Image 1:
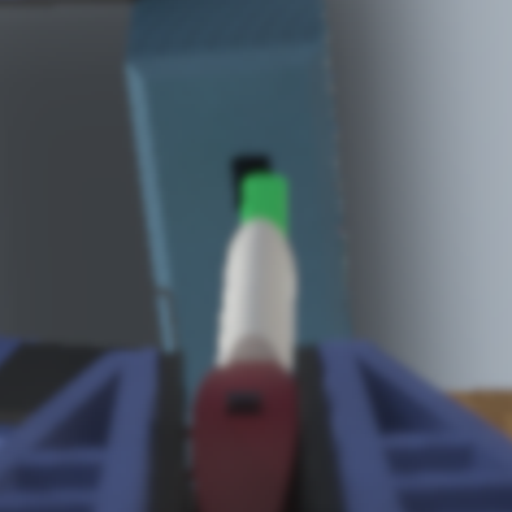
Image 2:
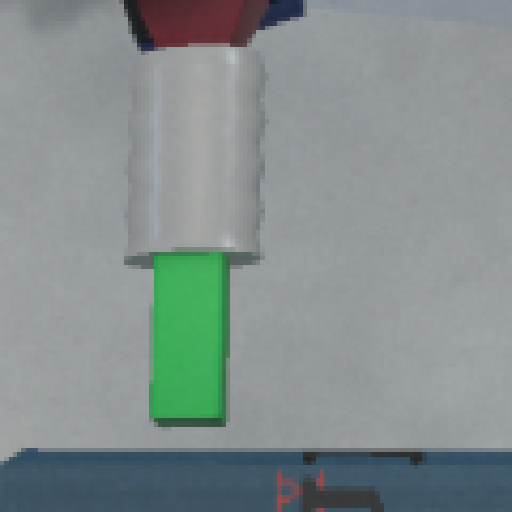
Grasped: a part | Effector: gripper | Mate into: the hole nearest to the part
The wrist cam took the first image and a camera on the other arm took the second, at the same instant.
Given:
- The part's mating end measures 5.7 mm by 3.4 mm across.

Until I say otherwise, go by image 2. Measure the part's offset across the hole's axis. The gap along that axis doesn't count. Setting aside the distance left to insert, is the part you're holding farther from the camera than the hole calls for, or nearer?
Farther
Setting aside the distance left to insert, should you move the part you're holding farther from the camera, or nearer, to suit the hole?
Nearer
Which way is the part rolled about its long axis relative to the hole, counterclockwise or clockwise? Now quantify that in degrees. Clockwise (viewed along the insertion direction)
3 degrees clockwise
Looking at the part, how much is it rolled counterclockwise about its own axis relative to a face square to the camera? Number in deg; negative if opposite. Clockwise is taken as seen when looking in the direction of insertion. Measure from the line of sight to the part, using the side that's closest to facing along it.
-13
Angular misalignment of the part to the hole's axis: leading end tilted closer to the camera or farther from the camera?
farther
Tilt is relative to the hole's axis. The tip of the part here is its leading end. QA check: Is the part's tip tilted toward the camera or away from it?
The tip is tilted 2° away from the camera.
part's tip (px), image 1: (266, 205)
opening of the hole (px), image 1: (253, 184)
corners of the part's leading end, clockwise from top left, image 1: (245, 175), (285, 174), (287, 234), (248, 234)
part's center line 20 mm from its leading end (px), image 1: (258, 325)
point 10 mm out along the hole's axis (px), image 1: (252, 240)
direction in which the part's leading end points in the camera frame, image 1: [0.04, -0.49, 0.87]
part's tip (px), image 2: (188, 422)
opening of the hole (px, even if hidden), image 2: (187, 475)
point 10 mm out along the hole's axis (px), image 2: (192, 349)
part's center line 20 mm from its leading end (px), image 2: (194, 174)
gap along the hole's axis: 4.5 mm
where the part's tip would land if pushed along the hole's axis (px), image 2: (186, 479)
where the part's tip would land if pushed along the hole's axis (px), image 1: (266, 180)
